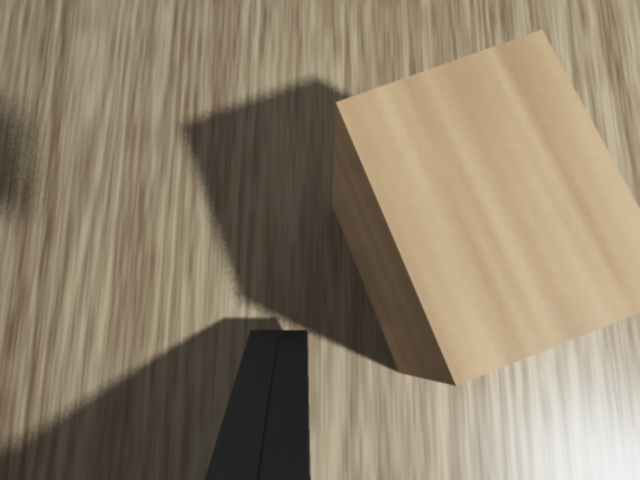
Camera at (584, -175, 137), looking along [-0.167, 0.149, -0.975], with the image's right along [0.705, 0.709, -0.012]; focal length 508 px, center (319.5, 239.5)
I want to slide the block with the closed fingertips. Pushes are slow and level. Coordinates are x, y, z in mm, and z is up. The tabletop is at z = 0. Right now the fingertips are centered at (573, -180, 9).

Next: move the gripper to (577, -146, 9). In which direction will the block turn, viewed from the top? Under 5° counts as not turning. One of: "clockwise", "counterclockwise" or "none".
clockwise

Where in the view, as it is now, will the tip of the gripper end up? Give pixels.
(386, 255)

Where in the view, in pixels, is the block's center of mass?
(456, 236)

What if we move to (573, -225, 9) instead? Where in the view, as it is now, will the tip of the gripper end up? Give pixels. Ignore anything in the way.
(139, 477)
